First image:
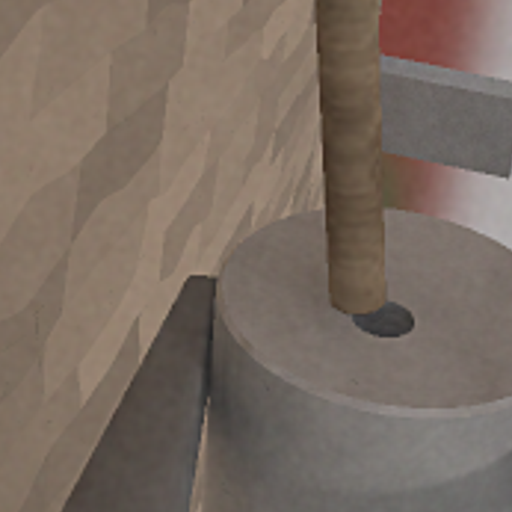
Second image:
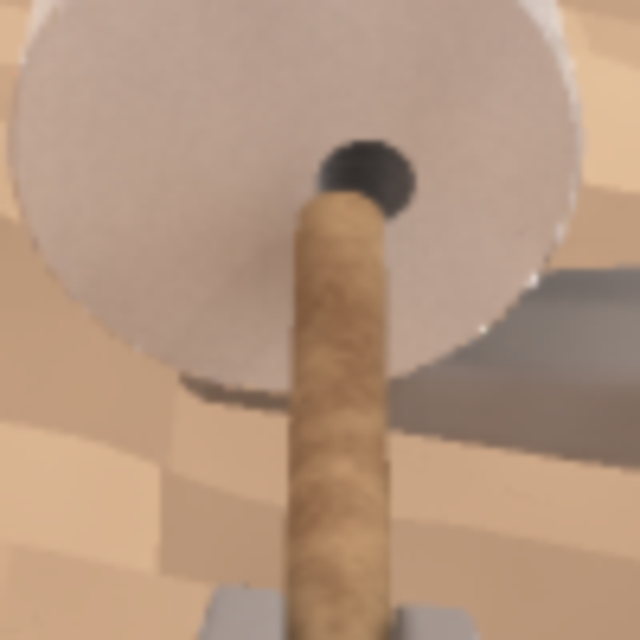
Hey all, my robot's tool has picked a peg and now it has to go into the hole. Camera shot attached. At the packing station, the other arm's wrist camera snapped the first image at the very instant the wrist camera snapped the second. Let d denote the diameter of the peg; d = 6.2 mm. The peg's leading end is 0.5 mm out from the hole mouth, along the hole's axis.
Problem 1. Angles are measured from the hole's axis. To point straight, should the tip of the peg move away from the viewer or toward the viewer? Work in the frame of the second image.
away
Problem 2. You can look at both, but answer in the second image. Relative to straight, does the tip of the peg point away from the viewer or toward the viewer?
toward
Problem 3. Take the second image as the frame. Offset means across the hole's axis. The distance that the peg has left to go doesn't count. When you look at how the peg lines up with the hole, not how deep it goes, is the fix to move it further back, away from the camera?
No
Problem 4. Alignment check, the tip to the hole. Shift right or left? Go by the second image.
Right
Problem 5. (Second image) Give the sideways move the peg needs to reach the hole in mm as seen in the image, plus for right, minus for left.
+1.9 mm
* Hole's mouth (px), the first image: [382, 318]
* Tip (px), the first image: [357, 302]
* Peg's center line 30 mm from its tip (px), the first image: [348, 46]
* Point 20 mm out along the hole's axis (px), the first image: [407, 154]
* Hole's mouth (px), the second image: [366, 183]
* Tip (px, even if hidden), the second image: [340, 220]
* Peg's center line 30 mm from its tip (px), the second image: [337, 538]
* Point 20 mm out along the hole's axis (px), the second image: [376, 344]
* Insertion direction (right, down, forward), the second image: [0.08, -0.48, 0.87]
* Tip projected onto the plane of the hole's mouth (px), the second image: [340, 216]
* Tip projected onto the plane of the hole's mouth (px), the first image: [357, 306]
